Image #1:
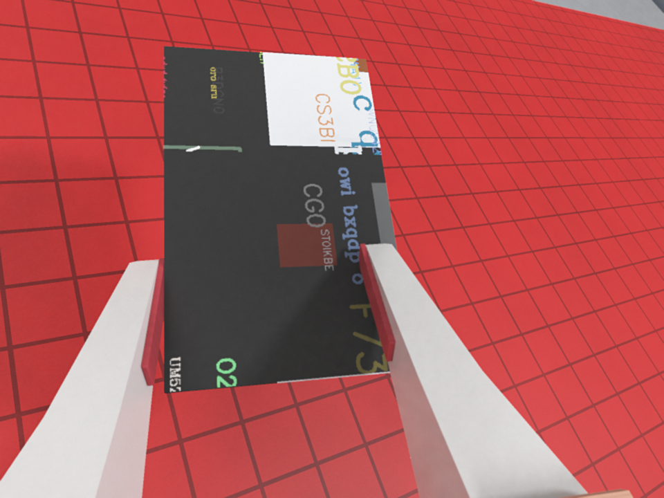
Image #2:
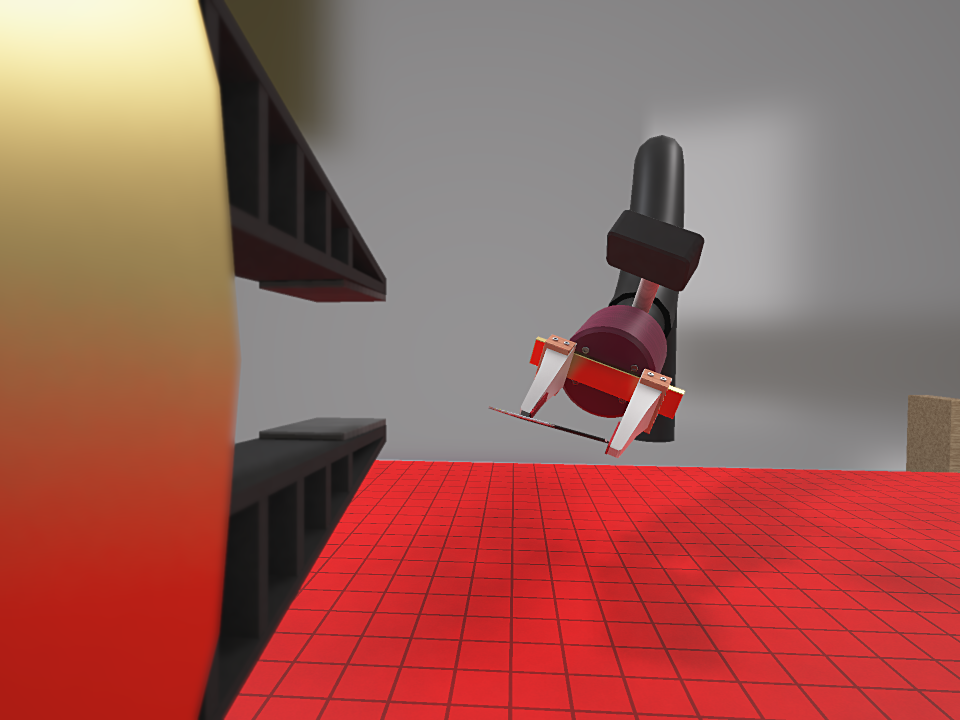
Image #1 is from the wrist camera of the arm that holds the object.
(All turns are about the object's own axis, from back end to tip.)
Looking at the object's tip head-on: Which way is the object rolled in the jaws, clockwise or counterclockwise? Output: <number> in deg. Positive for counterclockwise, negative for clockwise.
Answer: 7.1
